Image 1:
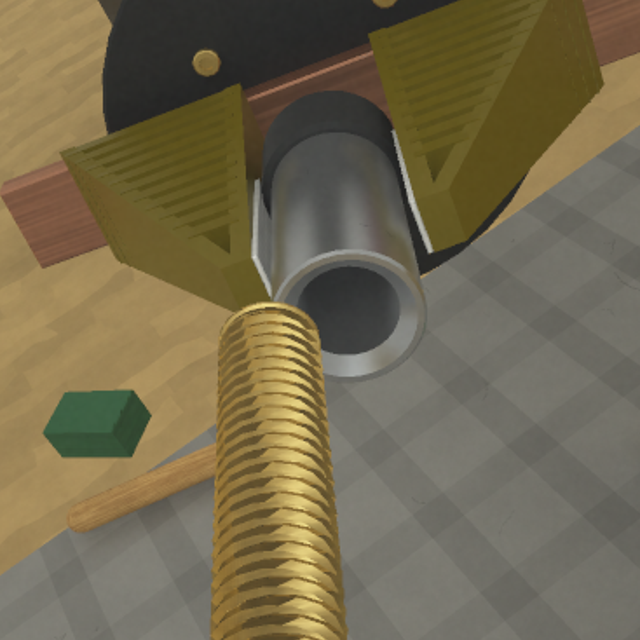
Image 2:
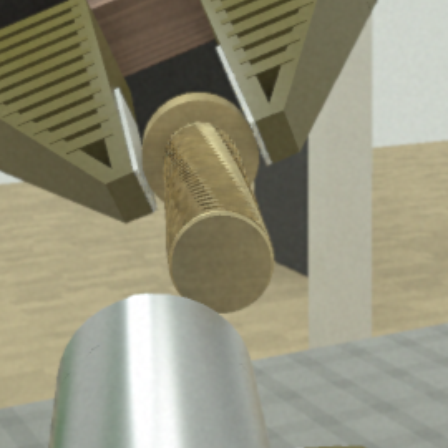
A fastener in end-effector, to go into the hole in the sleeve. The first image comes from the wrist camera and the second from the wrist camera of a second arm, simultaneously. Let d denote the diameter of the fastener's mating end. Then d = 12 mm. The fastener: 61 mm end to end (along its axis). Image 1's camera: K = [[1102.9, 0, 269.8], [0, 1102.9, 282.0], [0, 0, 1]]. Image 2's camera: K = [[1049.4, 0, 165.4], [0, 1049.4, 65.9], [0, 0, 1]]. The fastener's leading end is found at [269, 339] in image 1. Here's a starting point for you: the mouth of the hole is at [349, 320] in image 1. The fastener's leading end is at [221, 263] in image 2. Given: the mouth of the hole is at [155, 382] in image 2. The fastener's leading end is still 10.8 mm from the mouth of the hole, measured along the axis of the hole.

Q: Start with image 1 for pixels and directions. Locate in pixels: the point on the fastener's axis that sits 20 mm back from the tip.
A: [273, 465]
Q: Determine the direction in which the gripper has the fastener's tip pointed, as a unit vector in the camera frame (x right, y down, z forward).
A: [-0.02, -0.59, 0.81]
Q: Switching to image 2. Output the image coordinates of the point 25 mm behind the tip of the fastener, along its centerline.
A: [209, 203]
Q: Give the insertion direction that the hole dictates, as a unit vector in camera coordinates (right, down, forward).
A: [0.04, 0.24, -0.97]
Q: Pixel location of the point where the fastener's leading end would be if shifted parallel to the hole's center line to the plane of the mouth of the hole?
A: [231, 310]
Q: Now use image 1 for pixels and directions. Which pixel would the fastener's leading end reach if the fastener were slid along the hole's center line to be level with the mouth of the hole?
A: [269, 292]
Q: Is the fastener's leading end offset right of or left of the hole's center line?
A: Left
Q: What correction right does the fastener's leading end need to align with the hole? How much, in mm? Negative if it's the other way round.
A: 9.7
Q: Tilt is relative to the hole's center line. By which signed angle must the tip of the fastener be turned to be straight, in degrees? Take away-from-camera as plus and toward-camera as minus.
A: +7°
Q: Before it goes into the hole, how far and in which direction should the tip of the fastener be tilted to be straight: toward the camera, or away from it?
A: 7° away from the camera
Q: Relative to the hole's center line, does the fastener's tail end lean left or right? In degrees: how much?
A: 1° right
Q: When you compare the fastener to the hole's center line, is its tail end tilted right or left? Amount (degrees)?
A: 1° right
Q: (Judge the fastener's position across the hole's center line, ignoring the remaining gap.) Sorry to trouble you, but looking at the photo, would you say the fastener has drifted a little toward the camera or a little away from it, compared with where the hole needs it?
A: toward
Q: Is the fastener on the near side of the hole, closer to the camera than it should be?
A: Yes
